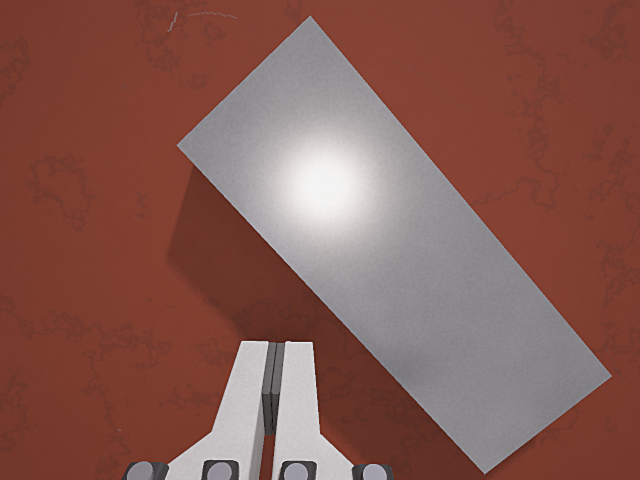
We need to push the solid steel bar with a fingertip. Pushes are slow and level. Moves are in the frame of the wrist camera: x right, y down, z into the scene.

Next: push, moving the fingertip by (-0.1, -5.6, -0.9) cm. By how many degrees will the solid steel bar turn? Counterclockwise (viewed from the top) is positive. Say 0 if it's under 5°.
-19
